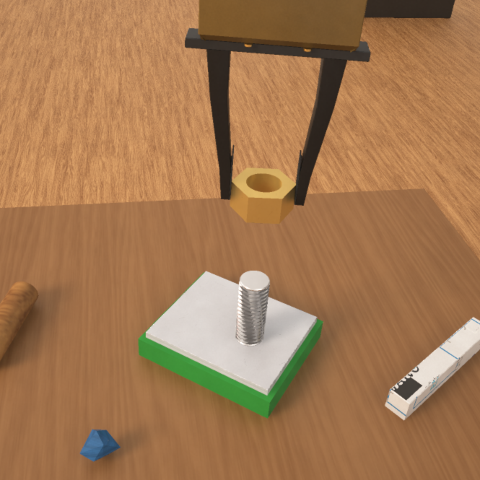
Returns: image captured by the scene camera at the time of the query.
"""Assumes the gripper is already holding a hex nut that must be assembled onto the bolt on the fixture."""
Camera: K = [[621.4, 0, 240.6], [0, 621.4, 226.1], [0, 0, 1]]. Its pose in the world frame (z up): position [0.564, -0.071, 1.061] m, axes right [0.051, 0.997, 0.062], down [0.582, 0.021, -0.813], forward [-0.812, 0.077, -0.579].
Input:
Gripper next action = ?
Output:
It's lined up and straight, so guide it straight on.
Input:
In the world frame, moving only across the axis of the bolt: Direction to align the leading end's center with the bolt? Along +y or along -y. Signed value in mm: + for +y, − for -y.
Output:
0.2
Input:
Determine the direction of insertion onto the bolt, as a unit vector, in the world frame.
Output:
[0.00, 0.00, -1.00]
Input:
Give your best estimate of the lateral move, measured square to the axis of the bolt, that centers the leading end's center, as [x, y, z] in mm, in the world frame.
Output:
[0.0, 0.2, 0.0]
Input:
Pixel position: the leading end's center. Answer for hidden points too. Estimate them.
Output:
(261, 207)
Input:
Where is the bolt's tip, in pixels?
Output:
(254, 279)
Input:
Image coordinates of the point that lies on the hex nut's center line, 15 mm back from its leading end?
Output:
(263, 189)
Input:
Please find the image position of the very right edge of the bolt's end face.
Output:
(269, 281)
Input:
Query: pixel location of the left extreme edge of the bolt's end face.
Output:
(240, 278)
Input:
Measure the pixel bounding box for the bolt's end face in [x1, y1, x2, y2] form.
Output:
[240, 270, 269, 289]
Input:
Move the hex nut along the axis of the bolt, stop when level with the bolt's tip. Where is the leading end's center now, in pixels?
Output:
(254, 279)
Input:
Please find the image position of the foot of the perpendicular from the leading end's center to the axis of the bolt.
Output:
(261, 207)
